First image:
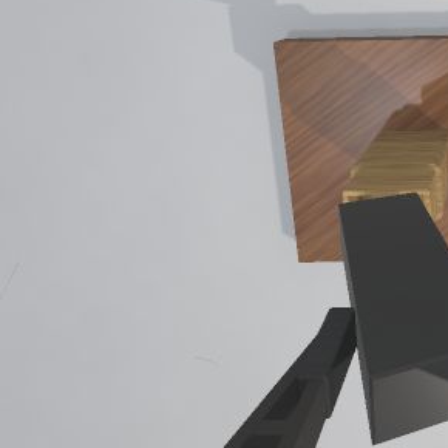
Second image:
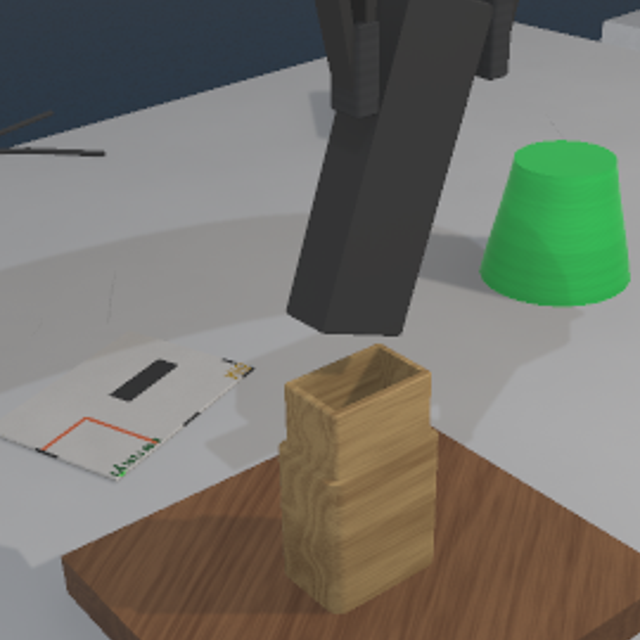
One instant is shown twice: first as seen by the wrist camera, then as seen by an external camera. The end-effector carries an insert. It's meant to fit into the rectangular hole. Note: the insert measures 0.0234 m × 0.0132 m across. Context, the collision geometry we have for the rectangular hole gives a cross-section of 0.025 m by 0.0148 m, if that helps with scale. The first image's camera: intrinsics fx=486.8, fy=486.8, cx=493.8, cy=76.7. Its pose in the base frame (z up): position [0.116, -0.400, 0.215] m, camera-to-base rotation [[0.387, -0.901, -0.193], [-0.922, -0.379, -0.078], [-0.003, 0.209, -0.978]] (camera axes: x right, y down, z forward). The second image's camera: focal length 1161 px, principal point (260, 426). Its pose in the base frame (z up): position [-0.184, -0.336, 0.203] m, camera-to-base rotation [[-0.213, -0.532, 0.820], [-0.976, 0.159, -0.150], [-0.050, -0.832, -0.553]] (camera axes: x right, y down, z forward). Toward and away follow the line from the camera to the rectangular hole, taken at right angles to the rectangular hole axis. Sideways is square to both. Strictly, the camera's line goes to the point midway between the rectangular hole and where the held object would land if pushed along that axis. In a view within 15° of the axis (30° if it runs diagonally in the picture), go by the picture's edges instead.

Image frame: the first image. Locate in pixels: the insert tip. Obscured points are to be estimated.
(379, 217)

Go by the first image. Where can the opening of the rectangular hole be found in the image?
(387, 215)

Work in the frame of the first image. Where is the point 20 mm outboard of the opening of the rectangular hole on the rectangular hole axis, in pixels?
(372, 249)

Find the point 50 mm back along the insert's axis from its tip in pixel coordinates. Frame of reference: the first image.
(413, 315)

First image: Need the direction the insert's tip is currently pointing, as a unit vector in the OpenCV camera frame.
[-0.36, -0.16, 0.92]

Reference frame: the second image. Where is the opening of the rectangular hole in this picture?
(358, 377)

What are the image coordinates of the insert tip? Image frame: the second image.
(343, 325)

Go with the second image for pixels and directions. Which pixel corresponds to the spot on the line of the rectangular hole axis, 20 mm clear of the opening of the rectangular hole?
(357, 297)

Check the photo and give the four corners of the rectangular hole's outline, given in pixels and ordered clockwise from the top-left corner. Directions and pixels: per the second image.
(293, 383), (378, 347), (422, 371), (335, 411)

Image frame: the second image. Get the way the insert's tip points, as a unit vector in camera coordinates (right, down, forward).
[-0.23, 0.92, 0.32]

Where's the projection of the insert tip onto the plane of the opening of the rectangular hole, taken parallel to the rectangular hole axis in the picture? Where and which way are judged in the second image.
(343, 368)

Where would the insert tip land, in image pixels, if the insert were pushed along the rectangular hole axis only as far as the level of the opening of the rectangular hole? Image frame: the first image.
(386, 201)

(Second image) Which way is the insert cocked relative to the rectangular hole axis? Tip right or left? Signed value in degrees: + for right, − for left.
-15

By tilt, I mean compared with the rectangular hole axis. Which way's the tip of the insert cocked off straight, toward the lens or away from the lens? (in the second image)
Toward

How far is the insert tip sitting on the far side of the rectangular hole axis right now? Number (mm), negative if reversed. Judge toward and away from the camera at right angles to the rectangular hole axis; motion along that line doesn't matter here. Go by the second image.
4.3

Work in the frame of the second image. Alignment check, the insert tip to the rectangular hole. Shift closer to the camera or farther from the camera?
closer

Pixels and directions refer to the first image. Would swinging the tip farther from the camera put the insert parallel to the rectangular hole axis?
no

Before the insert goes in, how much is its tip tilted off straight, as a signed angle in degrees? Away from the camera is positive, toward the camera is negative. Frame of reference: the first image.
+12°

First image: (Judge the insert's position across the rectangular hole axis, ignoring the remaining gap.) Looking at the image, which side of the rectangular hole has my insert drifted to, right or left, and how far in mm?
Left, 2.1 mm

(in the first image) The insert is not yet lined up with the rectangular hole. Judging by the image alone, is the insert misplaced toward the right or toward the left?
Toward the left
